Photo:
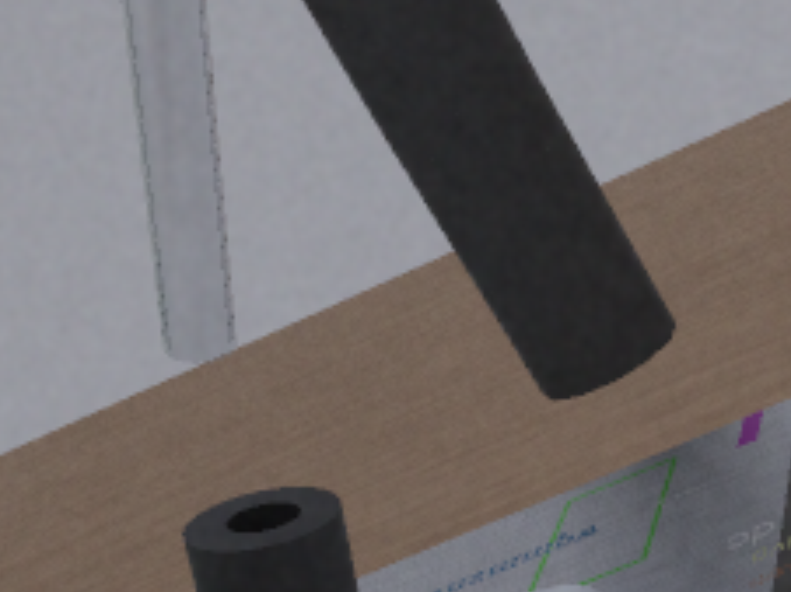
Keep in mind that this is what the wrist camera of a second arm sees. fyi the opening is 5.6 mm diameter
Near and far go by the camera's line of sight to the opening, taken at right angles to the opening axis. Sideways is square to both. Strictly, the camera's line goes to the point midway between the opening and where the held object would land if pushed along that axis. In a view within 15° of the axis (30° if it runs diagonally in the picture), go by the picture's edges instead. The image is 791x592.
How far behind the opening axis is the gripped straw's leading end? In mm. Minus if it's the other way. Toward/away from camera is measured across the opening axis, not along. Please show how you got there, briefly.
Leading end at (200, 345), opening at (263, 517)
Gap along the axis ≈ 15.2 mm
Pushed straight in, it lands at (239, 524)
Its miss has a component of 1.3 px toward the viewer
Scale that way ≈ 4.79 px/mm
Offset = 1.3 / 4.79 = 0.3 mm
So: -0.3

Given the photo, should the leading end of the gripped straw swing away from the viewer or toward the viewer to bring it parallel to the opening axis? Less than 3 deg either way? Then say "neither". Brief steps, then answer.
If it were straight, the gripped straw would be seen about 74° from end-on
It's seen about 57° from end-on
Its back end leans 74 - 57 = 17° toward the viewer, so its leading end points away from the viewer
So: toward

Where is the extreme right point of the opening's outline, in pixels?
(300, 509)

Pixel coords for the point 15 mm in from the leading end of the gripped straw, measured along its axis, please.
(181, 168)

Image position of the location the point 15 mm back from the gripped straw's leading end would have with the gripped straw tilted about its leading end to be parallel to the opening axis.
(157, 151)

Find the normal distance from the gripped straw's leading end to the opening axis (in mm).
1.8
